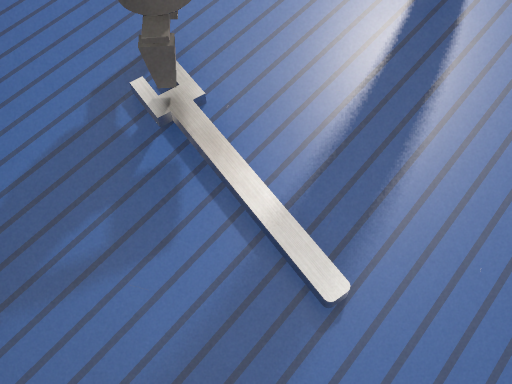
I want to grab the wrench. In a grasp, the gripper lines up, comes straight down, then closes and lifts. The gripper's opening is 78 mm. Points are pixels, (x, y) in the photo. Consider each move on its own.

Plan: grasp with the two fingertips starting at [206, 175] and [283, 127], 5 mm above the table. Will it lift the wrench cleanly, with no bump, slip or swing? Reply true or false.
true

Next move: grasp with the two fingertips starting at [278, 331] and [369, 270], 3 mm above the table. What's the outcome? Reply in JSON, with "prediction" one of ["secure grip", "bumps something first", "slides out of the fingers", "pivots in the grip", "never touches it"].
{"prediction": "pivots in the grip"}

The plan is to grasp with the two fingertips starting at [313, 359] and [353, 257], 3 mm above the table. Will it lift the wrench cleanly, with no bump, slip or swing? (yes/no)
no

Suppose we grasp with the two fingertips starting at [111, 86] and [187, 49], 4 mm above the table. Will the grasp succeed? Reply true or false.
false

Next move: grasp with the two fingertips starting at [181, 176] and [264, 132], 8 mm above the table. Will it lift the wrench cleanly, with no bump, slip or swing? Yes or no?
Yes

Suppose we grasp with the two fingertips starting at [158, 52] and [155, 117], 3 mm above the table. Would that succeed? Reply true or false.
false

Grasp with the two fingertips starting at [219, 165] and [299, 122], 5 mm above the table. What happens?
A finger hits the wrench on the way in.

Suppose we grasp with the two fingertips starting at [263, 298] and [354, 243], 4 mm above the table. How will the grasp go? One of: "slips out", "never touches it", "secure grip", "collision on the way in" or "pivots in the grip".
pivots in the grip

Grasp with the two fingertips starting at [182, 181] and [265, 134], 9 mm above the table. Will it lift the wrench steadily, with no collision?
Yes

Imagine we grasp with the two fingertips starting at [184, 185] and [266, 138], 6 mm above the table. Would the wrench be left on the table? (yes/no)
no

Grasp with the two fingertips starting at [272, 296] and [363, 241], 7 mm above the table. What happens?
It swings in the fingers, since they grip too far from its center of mass.

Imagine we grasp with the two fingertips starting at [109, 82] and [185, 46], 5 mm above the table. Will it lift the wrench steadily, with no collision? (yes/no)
no
